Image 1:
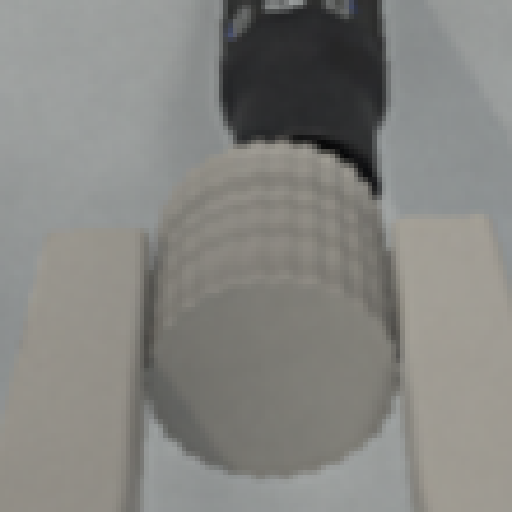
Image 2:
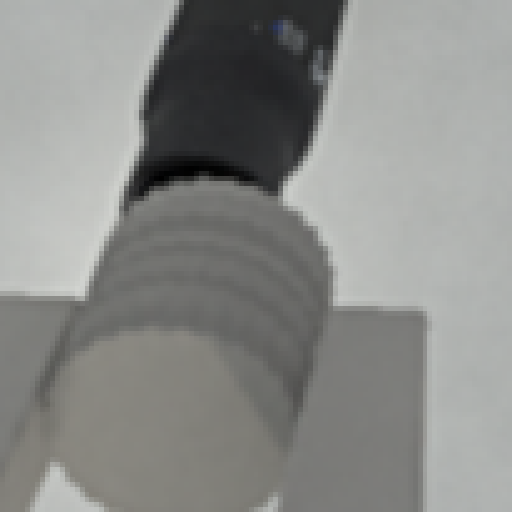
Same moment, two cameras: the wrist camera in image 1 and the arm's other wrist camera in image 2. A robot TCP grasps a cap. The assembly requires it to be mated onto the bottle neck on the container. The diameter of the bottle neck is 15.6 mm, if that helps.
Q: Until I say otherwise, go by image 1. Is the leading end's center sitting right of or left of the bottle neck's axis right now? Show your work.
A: Leading end at [271, 236], bottle neck at [306, 193]
Gap along the axis ≈ 7.7 mm
Pushed straight on, it lands at [271, 187]
Its miss has a component of 35.4 px left
Scale that way ≈ 9.63 px/mm
Offset = 35.4 / 9.63 = 3.7 mm
Answer: Left
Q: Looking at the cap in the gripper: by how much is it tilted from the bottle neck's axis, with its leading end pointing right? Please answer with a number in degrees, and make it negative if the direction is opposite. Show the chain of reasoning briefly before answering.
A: Leading end at [271, 236]
20 mm back along its center line: [273, 379]
If it were straight, that would be at [270, 384]
The difference has a component of 3.4 px right
At about 11.3 px/mm, that's 3.4 / 11.3 = 0.3 mm
Its back end leans asin(0.3 / 20) = 1° that way, so its leading end points left
Answer: -1
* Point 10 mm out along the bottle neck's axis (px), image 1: [308, 258]
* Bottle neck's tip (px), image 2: [196, 217]
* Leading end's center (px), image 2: [219, 275]
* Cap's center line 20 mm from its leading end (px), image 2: [173, 430]
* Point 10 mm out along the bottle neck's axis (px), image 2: [176, 281]
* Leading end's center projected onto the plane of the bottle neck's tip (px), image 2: [233, 225]
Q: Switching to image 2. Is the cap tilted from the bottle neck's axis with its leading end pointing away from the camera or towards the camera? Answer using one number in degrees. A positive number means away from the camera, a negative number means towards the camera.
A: -2
